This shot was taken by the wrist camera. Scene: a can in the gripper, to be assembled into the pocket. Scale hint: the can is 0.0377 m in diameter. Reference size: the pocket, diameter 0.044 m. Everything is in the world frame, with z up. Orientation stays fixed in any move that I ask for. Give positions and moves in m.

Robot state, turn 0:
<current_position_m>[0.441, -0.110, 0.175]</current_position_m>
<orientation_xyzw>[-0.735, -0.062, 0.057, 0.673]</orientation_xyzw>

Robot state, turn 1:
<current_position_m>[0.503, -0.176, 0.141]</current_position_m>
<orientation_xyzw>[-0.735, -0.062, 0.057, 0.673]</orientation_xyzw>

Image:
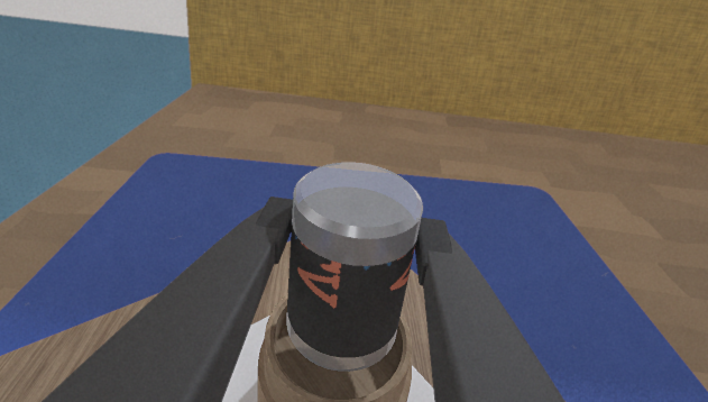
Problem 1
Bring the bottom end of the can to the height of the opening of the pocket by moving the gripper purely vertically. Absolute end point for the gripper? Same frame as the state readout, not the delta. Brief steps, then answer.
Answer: Now at [0.503, -0.176, 0.141]
Move by [0.000, 0.000, -0.001]
x: 0.503 + 0.000 = 0.503
y: -0.176 + 0.000 = -0.176
z: 0.141 - 0.001 = 0.140
Answer: [0.503, -0.176, 0.140]
